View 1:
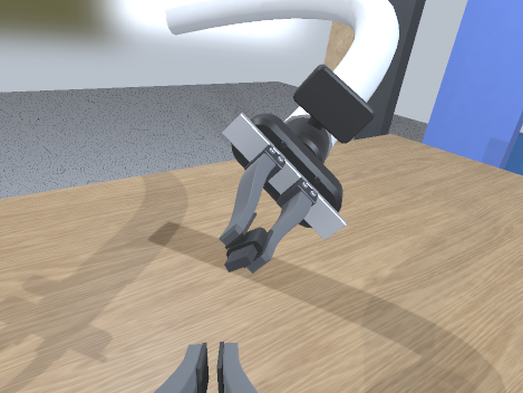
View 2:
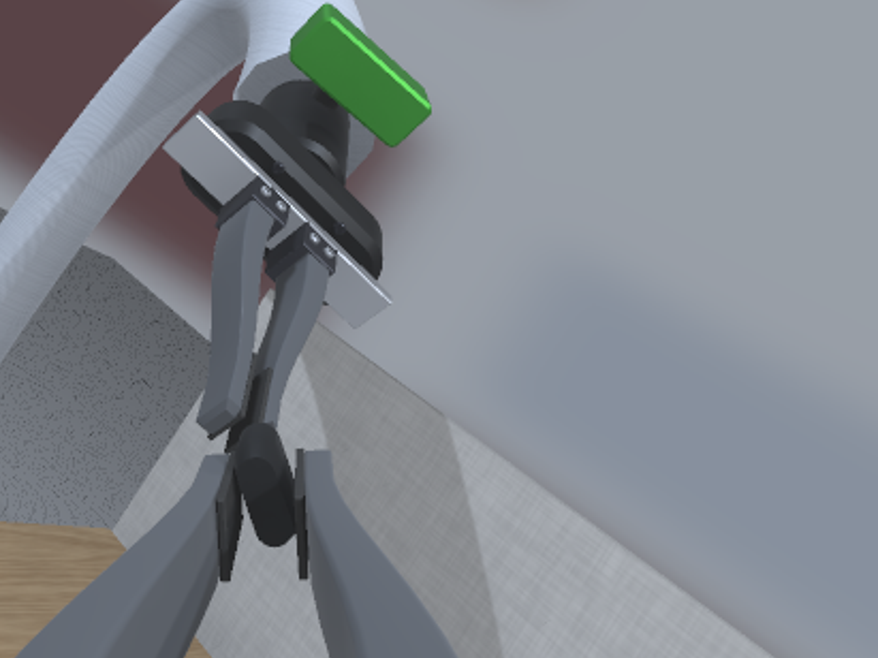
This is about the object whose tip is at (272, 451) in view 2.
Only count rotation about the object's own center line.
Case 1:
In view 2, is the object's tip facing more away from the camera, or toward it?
away

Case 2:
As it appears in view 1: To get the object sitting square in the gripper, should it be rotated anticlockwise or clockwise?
anticlockwise

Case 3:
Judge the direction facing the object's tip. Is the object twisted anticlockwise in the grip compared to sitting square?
no
